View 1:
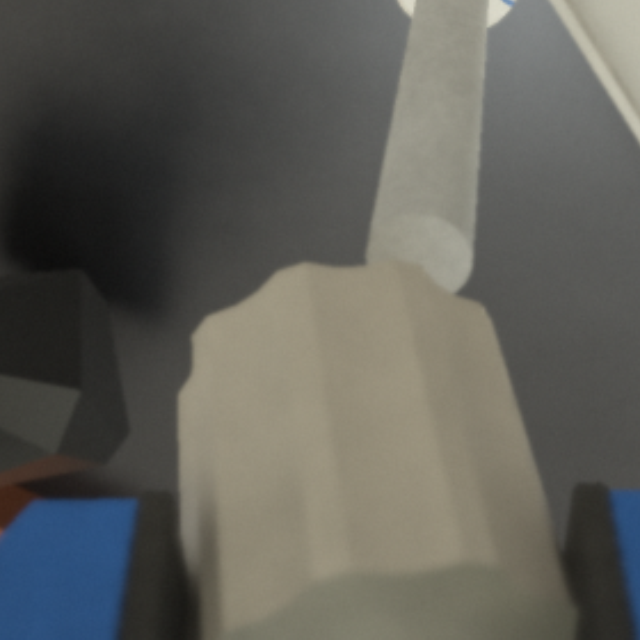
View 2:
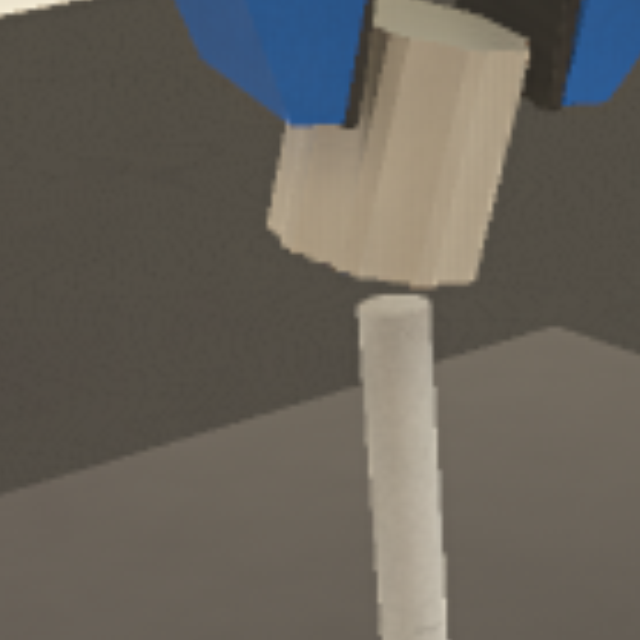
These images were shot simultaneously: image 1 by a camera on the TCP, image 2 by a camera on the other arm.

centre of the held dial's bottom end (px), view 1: (339, 373)
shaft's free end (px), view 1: (418, 259)
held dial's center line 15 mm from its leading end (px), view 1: (375, 593)
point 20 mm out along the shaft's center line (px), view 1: (388, 490)
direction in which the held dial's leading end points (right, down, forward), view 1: [-0.14, -0.56, 0.81]
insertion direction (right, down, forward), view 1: [0.11, -0.45, 0.89]
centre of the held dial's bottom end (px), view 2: (372, 251)
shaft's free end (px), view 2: (393, 305)
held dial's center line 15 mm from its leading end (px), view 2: (409, 79)
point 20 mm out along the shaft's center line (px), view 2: (379, 80)
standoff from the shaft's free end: 6.7 mm
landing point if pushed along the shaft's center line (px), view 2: (377, 325)
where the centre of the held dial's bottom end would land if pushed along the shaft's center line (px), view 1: (352, 306)
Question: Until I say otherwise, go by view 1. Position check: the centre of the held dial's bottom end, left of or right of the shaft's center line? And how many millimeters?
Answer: left, 3.7 mm
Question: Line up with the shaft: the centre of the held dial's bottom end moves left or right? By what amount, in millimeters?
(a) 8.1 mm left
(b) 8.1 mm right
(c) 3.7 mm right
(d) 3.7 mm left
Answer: c
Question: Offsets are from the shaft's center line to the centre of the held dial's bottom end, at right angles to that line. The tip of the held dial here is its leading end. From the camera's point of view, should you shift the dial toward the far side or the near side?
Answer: The near side
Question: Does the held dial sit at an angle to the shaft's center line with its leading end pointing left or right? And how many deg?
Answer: left, 15°
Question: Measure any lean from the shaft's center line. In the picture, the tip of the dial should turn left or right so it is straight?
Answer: right
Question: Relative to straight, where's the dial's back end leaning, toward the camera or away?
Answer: It's leaning away from the camera.
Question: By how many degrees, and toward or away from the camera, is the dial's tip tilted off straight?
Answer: 6 degrees, toward the camera.
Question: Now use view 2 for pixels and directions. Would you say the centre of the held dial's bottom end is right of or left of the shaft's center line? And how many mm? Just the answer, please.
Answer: left, 1.6 mm
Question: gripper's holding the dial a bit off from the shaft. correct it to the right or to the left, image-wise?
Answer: to the right
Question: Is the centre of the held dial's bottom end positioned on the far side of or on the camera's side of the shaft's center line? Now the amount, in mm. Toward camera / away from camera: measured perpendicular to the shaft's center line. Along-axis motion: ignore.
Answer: camera's side, 5.7 mm
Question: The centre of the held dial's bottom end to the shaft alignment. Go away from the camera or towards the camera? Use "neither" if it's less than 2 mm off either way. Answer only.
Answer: away
